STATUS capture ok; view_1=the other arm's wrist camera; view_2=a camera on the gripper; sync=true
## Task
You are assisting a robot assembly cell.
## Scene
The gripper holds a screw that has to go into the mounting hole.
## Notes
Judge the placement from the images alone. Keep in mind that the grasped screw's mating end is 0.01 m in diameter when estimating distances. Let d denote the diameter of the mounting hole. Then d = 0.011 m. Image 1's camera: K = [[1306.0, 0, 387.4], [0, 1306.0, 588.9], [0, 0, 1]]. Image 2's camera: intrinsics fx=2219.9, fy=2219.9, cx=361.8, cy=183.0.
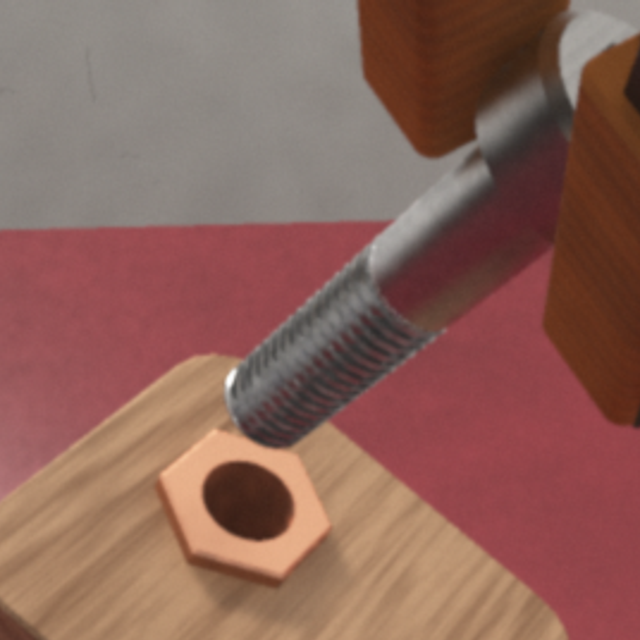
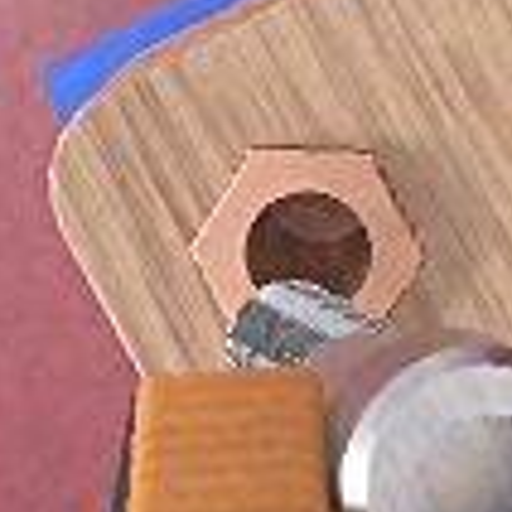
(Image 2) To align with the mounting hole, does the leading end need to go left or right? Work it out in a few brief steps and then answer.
Leading end at (287, 340), mounting hole at (308, 254)
Gap along the axis ≈ 16.6 mm
Pushed straight in, it lands at (296, 293)
Its miss has a component of 12.0 px left
Scale that way ≈ 11.66 px/mm
Offset = 12.0 / 11.66 = 1.0 mm
=> Right
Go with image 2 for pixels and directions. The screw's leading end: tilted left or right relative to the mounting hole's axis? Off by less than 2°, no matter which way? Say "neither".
Left
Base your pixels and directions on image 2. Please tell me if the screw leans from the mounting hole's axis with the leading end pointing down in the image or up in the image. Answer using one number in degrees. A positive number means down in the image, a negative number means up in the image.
5
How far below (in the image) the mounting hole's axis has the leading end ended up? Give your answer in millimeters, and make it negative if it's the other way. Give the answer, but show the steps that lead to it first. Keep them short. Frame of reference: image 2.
Leading end at (287, 340), mounting hole at (308, 254)
Gap along the axis ≈ 16.6 mm
Pushed straight in, it lands at (296, 293)
Its miss has a component of 38.9 px down in the image
Scale that way ≈ 11.4 px/mm
Offset = 38.9 / 11.4 = 3.4 mm
=> 3.4
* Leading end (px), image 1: (265, 406)
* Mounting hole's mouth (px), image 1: (249, 500)
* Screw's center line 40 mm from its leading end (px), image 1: (515, 197)
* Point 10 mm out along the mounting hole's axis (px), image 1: (277, 447)
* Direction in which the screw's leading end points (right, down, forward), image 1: [-0.56, 0.30, 0.78]
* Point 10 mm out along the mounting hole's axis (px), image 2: (303, 279)
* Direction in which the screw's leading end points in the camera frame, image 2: [-0.24, -0.08, 0.97]
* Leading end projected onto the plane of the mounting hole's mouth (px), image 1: (218, 498)
